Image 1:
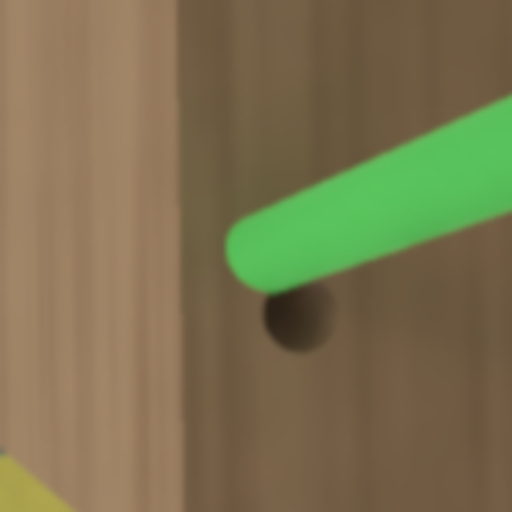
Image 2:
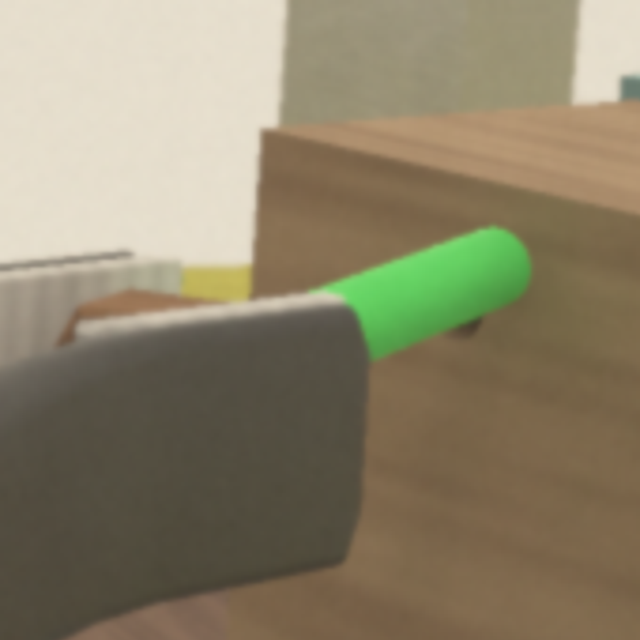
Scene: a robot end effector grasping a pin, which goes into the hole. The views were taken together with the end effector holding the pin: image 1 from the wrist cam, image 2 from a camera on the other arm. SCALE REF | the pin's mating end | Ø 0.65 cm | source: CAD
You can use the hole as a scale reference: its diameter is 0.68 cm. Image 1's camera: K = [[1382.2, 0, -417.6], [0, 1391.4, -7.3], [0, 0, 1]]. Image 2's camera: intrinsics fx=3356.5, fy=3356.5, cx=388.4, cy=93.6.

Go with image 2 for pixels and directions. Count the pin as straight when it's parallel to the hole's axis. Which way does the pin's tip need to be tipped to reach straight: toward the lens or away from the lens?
Toward the lens, by 19°.
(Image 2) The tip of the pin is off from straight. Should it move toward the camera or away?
toward
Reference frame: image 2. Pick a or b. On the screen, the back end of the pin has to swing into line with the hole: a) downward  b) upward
b
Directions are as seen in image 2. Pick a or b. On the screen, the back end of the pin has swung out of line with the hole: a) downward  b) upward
a
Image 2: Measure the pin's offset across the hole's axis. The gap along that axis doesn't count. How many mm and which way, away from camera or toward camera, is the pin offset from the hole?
6.2 mm toward the camera.
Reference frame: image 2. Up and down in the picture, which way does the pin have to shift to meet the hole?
Down
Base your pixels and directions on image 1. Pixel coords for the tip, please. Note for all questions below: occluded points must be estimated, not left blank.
x=260, y=255
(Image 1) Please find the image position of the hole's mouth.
x=300, y=313
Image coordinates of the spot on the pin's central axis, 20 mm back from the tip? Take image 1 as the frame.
x=397, y=200
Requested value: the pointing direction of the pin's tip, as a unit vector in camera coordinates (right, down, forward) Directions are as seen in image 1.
[-0.05, 0.38, 0.93]
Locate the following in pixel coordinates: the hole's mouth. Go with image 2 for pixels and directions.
x=455, y=300
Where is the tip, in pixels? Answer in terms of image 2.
x=496, y=266
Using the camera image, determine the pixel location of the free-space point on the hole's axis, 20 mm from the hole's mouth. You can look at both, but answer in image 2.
x=281, y=324
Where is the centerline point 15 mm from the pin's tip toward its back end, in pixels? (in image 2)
x=421, y=295
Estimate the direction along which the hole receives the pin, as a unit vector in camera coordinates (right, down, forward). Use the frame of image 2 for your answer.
[0.70, -0.05, 0.71]
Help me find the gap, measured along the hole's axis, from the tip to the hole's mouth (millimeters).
1.1
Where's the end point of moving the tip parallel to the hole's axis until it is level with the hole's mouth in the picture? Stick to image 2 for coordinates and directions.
x=505, y=265
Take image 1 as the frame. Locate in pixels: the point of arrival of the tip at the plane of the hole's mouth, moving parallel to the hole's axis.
x=254, y=253
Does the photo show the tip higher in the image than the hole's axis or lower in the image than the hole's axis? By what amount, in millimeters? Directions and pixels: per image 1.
3.8 mm higher
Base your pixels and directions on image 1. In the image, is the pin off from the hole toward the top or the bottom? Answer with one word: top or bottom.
top
